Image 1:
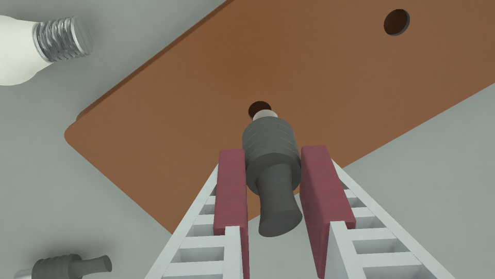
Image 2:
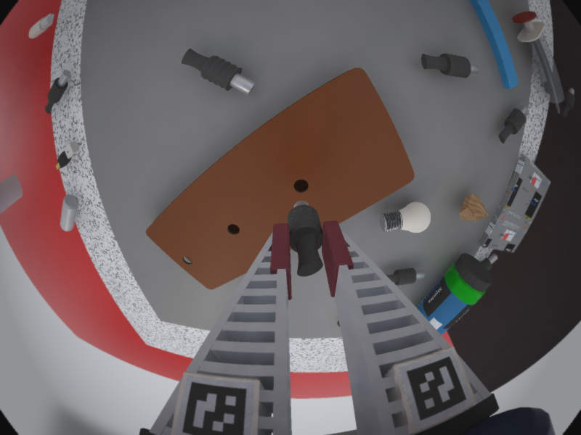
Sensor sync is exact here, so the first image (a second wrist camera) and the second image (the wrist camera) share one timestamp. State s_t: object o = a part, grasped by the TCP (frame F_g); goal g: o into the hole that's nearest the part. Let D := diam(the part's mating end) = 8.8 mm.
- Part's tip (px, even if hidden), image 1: (265, 120)
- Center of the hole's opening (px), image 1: (259, 111)
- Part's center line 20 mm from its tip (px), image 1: (270, 152)
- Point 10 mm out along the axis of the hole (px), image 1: (262, 123)
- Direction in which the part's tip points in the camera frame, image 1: [-0.02, -0.51, 0.86]
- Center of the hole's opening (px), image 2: (301, 186)
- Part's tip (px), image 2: (301, 207)
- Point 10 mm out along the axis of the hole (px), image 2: (301, 192)
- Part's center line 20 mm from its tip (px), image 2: (304, 226)
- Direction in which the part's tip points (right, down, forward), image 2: [-0.02, -0.51, 0.86]
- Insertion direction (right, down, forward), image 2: [0.00, -0.52, 0.85]
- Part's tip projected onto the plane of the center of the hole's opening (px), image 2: (300, 193)
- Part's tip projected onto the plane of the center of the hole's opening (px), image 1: (261, 99)
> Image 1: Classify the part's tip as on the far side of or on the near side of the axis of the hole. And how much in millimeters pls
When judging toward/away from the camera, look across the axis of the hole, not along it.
5.0 mm to the near side
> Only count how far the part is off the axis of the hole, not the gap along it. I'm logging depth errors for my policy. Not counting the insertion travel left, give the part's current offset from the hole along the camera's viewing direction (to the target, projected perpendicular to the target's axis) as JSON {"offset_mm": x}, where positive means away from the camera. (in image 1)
{"offset_mm": -5.0}
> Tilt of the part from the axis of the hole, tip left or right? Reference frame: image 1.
Right
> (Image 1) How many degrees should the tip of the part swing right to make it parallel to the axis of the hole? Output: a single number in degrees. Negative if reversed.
-1.6
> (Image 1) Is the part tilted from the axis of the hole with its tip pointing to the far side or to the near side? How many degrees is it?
0.5° to the near side
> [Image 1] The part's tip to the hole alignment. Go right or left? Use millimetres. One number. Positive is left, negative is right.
+1.4
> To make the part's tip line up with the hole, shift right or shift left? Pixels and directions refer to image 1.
Left
